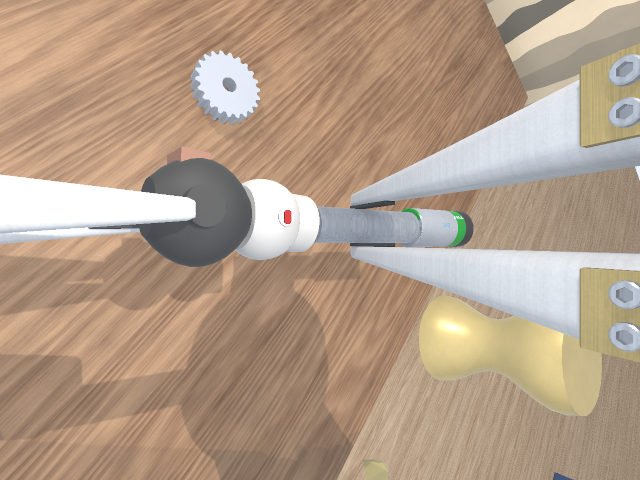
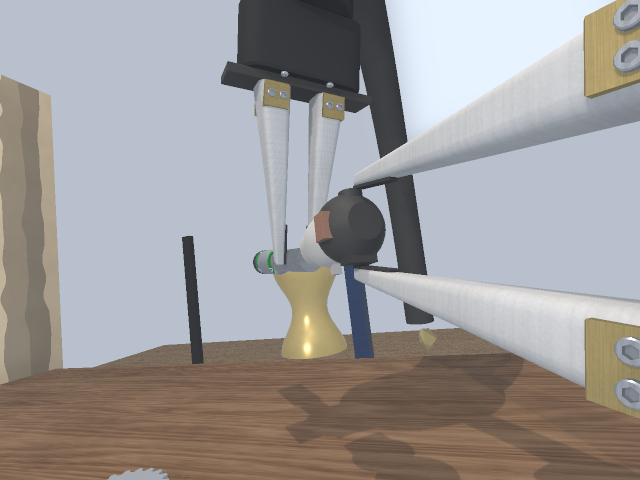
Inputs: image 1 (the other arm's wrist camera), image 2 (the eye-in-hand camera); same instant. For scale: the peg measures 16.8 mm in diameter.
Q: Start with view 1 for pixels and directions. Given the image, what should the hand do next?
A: Tilt the held piece's rear end 4° down in the image and 9° away from the camera, pivoting on its leading end. Shift the held piece 6.5 mm away from the camera. Then guide it straight on.
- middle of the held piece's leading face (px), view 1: (301, 224)
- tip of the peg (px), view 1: (311, 224)
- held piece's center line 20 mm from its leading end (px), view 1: (260, 219)
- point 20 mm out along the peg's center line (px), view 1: (271, 223)
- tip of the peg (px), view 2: (311, 259)
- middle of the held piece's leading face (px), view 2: (317, 248)
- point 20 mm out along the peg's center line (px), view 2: (325, 258)
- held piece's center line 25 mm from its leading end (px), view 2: (334, 238)
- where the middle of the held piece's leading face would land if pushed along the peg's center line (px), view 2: (311, 249)
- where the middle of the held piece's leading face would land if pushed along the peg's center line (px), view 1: (319, 224)
